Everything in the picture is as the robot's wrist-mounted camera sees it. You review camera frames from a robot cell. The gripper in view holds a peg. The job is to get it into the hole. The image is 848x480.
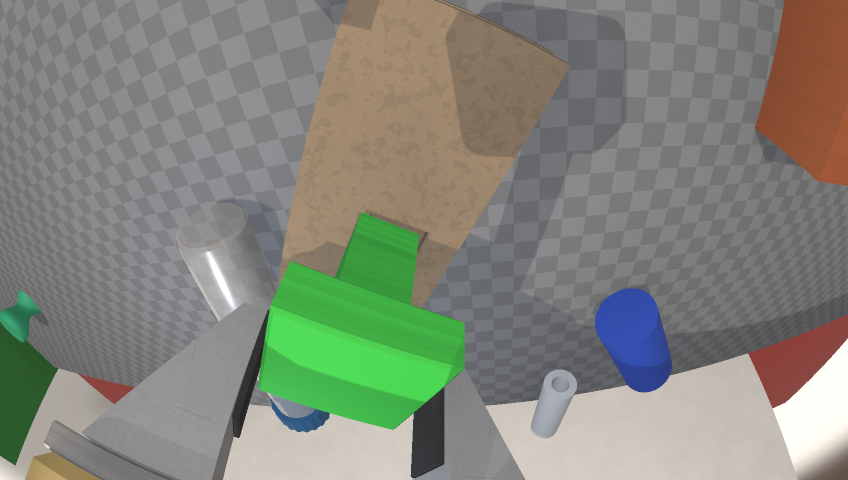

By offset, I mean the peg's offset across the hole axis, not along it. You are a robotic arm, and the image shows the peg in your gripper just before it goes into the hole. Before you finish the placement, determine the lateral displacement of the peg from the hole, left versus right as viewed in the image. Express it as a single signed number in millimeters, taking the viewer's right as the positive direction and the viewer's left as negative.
-3.5 mm

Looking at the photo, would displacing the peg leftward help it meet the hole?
No

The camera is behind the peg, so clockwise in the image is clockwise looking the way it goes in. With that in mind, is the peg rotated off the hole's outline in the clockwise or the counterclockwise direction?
It's rotated off in the clockwise direction.

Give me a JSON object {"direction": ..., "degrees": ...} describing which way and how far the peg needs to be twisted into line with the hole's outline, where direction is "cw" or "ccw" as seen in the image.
{"direction": "ccw", "degrees": 2}

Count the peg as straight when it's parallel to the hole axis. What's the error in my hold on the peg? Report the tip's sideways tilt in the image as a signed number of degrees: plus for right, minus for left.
2°

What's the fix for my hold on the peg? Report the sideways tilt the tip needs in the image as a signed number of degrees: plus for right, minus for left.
-2°

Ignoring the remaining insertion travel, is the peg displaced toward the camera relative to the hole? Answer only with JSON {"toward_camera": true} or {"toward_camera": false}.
{"toward_camera": true}
